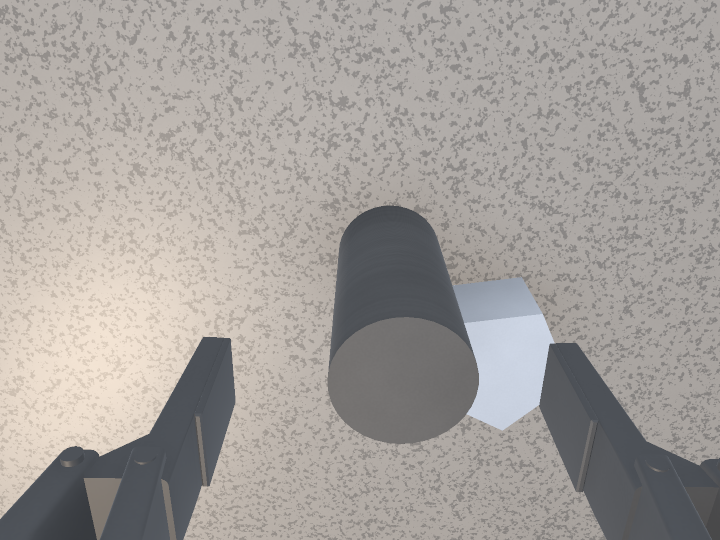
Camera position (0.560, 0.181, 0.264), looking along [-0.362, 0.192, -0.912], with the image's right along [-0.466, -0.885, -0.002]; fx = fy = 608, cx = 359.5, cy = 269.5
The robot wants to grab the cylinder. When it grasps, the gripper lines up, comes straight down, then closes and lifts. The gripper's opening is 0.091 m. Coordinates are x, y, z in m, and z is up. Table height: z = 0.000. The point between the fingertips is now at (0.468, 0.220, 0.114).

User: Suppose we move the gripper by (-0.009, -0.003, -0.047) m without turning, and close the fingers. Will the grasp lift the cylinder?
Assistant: Yes.
